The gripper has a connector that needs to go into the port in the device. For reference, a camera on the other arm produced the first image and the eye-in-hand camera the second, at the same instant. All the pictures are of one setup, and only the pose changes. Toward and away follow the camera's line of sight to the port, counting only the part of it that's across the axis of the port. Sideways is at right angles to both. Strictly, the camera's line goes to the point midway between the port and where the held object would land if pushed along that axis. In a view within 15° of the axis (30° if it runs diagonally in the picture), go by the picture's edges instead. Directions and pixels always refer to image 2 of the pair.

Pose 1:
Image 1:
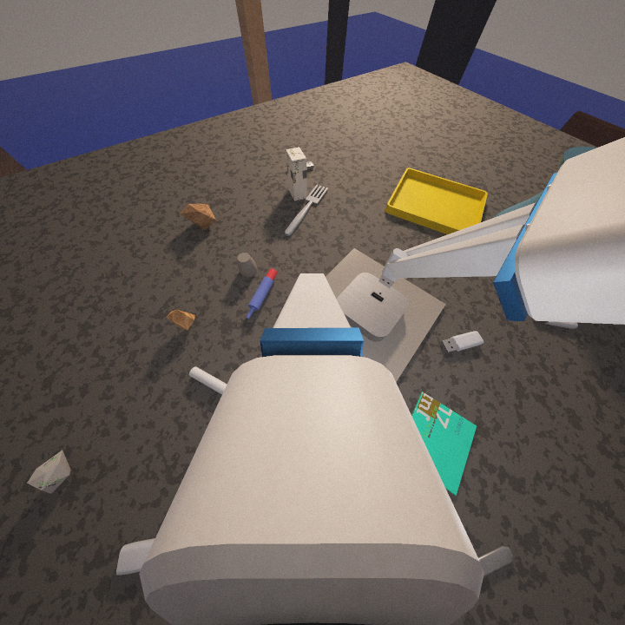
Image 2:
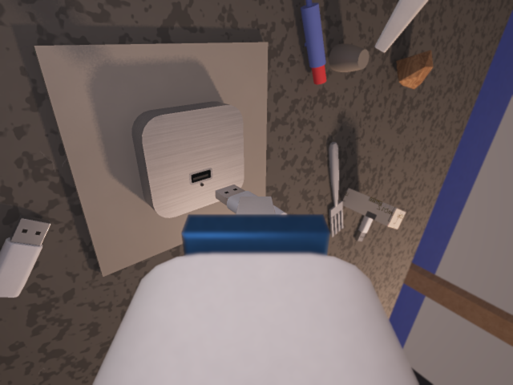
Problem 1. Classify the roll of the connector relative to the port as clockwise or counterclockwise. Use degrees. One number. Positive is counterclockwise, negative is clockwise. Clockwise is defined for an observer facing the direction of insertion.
0
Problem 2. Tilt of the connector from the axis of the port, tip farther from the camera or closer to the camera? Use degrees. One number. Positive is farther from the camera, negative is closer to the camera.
0
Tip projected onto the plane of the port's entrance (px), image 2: (201, 176)
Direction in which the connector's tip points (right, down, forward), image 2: [-0.63, -0.35, 0.69]
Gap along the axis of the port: 24.2 mm

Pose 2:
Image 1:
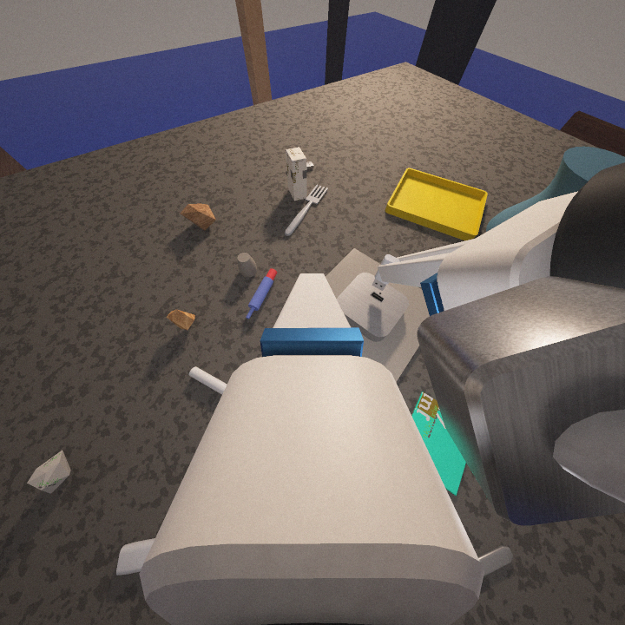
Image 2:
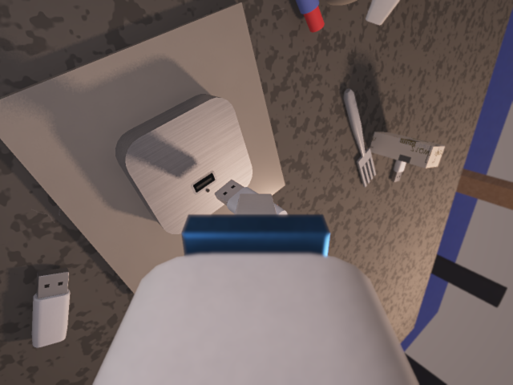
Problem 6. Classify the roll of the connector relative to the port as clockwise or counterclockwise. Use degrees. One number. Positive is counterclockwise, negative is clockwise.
6
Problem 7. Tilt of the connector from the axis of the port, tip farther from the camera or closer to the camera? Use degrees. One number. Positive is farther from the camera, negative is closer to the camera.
-2
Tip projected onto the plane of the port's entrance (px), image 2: (213, 182)
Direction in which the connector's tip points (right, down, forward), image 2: [-0.64, -0.39, 0.67]
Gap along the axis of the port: 10.2 mm

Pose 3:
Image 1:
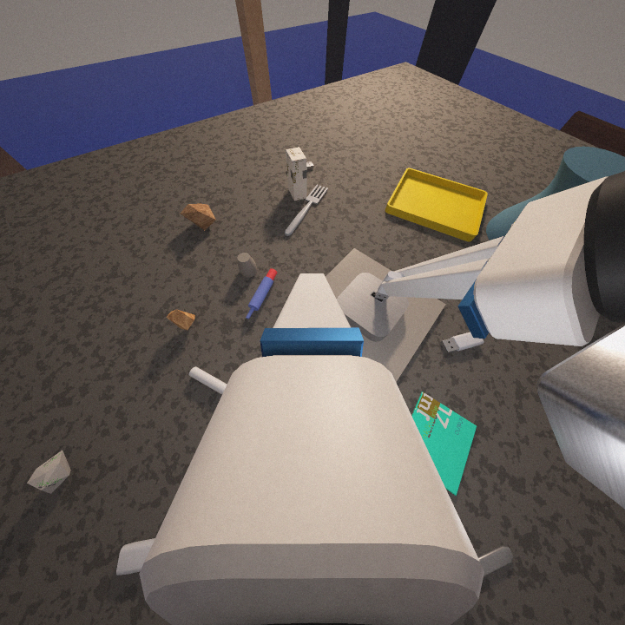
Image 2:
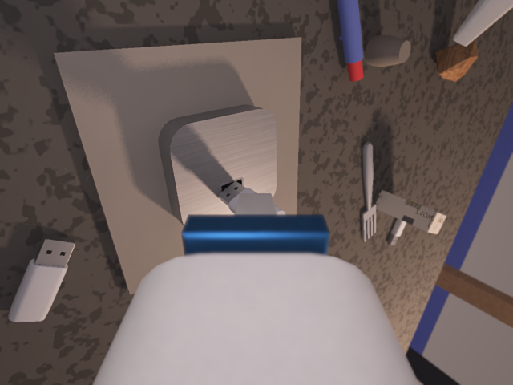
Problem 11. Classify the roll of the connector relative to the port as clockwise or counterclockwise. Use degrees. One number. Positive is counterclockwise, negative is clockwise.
23
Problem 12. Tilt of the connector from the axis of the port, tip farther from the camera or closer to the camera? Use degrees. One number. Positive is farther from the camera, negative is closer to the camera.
2
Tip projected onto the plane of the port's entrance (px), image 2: (227, 190)
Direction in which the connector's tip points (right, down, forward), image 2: [-0.56, -0.36, 0.75]
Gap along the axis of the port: 1.0 mm

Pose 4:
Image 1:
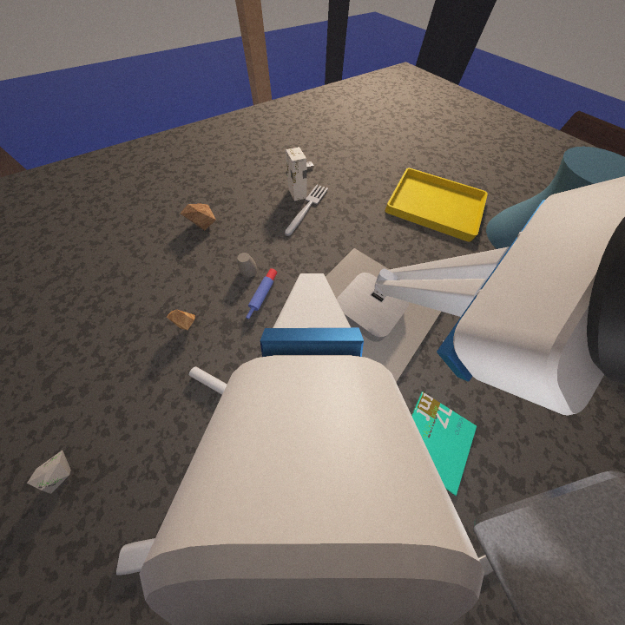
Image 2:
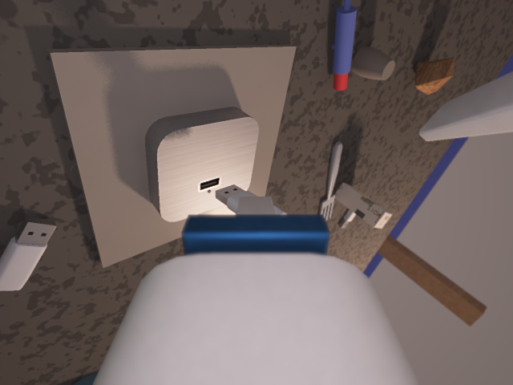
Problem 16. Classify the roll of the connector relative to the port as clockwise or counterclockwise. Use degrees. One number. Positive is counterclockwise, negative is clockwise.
0
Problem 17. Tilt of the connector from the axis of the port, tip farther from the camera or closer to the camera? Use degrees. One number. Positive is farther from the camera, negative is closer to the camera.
11
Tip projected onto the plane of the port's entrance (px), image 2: (207, 173)
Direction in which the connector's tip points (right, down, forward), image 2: [-0.63, -0.35, 0.69]
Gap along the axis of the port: 17.1 mm
